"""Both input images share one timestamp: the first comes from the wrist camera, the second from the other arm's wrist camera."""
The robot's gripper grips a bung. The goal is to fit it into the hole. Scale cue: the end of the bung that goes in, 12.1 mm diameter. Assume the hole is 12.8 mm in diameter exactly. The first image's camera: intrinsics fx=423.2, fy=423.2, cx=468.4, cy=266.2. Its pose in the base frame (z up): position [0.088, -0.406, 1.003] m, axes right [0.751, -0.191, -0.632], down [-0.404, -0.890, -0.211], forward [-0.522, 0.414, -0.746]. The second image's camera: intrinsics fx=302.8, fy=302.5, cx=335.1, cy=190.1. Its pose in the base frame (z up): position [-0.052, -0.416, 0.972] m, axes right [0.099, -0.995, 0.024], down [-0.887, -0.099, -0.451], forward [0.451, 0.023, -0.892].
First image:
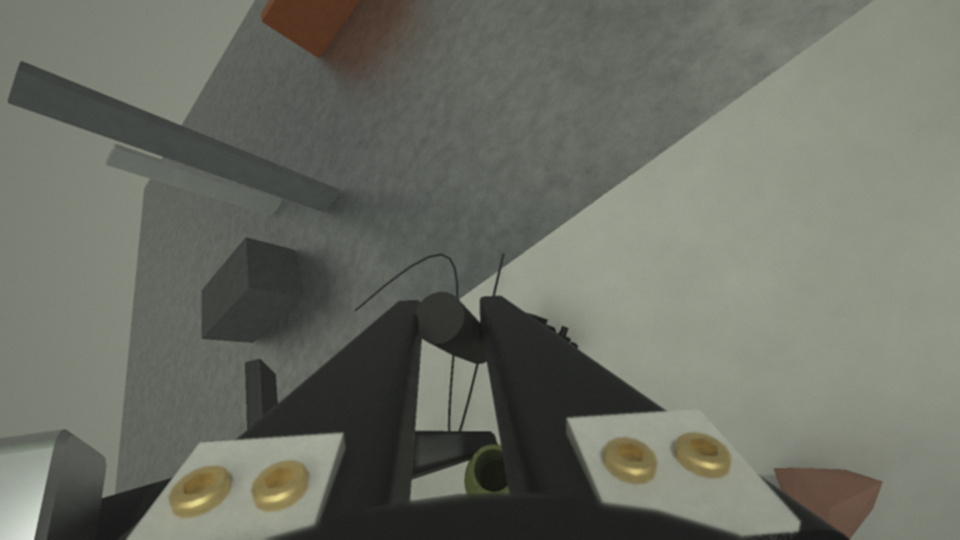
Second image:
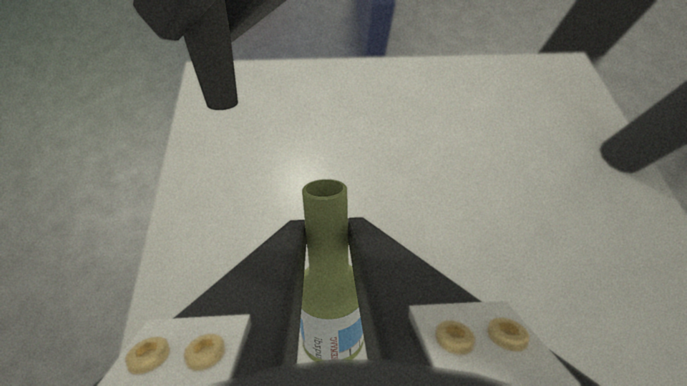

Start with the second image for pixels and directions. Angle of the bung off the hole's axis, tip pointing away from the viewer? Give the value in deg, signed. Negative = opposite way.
14

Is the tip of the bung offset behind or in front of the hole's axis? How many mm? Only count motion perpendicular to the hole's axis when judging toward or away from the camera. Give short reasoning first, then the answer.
Tip at (222, 103), hole at (324, 187)
Gap along the axis ≈ 28.2 mm
Pushed straight in, it lands at (238, 183)
Its miss has a component of 14.6 px away from the viewer
Scale that way ≈ 1.2 px/mm
Offset = 14.6 / 1.2 = 12.2 mm
Answer: Behind, 12.2 mm
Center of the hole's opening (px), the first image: (493, 469)
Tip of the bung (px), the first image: (479, 348)
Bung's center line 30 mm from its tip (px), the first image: (445, 322)
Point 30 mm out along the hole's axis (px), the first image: (488, 459)
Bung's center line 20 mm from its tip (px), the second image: (207, 34)
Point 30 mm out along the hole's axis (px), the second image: (319, 97)
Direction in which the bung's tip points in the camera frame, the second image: [-0.03, 0.76, 0.65]
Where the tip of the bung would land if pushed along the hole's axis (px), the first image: (484, 374)

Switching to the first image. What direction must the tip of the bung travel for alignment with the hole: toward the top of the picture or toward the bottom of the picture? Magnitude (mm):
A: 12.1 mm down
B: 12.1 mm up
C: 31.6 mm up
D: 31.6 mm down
D

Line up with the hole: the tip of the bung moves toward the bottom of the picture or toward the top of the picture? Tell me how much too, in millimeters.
Down, 31.6 mm
